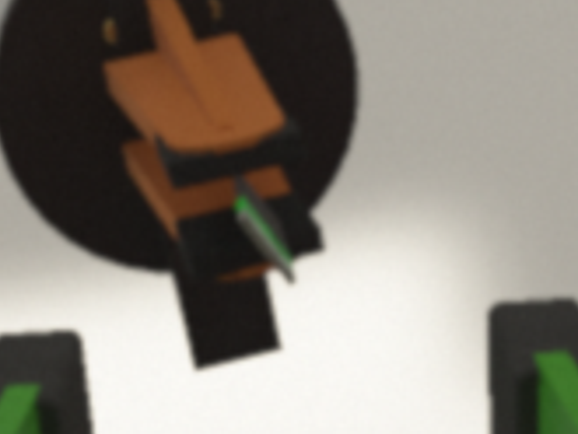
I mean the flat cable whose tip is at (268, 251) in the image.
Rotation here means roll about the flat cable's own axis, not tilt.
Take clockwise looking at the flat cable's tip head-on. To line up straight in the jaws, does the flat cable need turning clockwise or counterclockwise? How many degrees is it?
Clockwise, 25°

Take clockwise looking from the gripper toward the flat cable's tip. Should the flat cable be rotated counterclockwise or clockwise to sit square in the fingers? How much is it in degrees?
Counterclockwise, 25°
